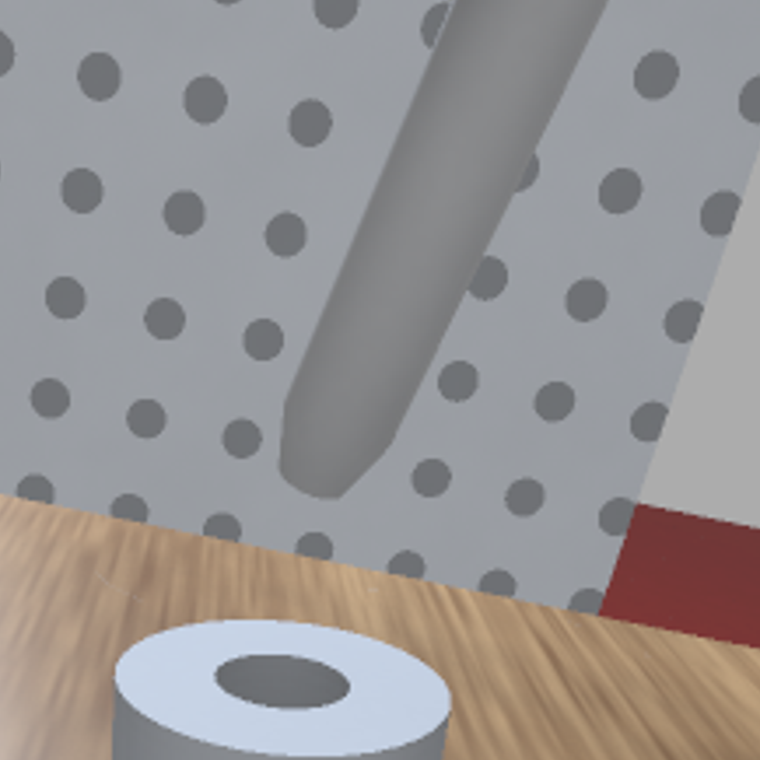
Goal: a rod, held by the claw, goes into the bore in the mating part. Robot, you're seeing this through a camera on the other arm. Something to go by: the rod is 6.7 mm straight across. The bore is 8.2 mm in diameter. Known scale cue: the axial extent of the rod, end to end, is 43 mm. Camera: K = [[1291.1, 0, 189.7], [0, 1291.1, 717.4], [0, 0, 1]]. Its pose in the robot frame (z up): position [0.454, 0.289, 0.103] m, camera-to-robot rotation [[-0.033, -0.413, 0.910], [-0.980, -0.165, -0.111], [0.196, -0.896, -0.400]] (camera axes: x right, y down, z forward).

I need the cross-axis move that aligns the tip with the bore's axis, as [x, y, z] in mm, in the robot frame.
[-3.8, 1.1, -0.2]
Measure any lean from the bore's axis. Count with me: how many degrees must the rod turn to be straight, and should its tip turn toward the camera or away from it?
12 degrees, toward the camera.
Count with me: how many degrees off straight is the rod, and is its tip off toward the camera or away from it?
12 degrees, away from the camera.
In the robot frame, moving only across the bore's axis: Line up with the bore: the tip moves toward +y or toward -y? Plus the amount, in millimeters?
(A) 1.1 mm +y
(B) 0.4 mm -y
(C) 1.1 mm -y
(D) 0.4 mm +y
A
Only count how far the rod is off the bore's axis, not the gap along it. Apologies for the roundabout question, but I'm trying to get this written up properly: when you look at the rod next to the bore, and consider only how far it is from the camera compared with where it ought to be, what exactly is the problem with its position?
It's too far from the camera
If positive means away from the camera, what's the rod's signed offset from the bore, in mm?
+3.9 mm
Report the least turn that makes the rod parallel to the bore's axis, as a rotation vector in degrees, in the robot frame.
[-15, 14, -2]
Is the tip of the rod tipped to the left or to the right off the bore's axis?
left
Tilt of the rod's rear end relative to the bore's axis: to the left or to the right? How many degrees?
17° right
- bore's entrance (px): (282, 680)
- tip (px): (311, 479)
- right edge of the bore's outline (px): (350, 686)
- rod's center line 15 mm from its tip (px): (421, 237)
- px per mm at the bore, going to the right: 16.6
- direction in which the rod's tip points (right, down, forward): [-0.32, 0.73, 0.60]
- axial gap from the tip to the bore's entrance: 11.4 mm
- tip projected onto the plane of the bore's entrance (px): (293, 656)
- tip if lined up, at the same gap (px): (300, 495)
